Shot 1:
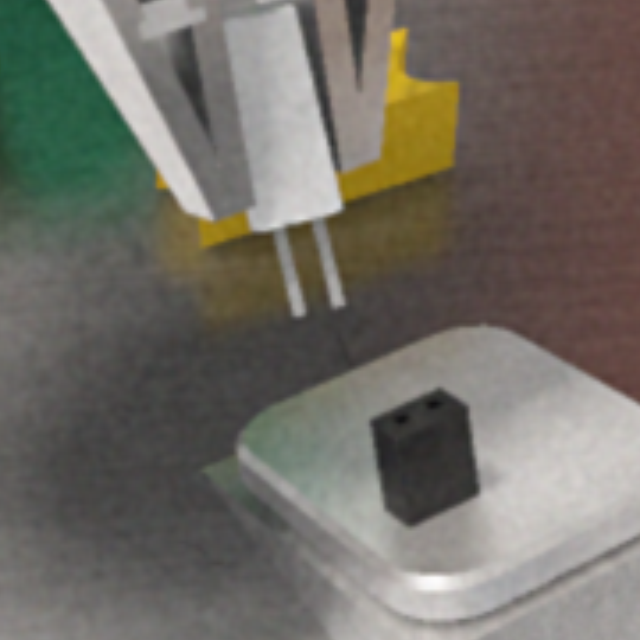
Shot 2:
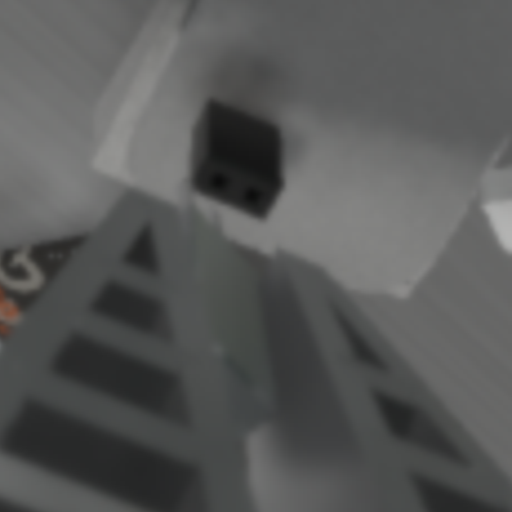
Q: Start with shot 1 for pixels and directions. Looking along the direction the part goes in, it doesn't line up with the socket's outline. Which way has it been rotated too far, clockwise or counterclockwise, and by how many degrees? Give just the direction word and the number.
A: clockwise 25
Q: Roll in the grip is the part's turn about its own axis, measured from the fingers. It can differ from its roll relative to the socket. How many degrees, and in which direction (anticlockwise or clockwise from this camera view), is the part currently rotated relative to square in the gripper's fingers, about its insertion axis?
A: 25°, clockwise
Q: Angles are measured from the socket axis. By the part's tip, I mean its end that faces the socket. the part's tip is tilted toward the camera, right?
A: yes
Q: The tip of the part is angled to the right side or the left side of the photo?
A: It is angled to the right side.
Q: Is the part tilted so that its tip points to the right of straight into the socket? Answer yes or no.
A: yes
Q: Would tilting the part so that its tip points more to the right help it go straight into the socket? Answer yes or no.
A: no
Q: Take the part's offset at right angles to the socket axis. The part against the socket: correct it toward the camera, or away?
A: toward the camera
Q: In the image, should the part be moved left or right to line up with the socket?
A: Right
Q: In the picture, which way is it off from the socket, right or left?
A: left
